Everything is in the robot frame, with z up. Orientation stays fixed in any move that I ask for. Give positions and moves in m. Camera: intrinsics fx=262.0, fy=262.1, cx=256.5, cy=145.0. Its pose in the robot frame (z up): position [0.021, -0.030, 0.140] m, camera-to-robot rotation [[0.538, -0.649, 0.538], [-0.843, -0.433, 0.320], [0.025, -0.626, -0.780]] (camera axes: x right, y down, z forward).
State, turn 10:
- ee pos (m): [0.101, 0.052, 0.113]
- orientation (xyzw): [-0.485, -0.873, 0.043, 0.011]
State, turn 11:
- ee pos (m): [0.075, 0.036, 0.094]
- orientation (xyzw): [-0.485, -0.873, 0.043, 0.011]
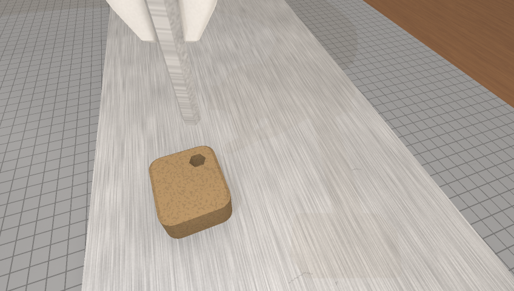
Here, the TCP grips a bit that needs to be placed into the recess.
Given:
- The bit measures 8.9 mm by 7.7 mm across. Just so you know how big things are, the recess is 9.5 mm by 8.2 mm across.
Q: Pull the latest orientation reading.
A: [-0.485, -0.873, 0.043, 0.011]
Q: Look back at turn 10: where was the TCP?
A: [0.101, 0.052, 0.113]
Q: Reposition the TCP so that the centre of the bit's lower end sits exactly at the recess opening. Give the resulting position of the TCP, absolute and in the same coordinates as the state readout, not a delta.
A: [0.071, 0.035, 0.065]
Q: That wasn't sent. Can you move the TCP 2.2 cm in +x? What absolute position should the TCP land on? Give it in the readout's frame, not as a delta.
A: [0.097, 0.036, 0.094]
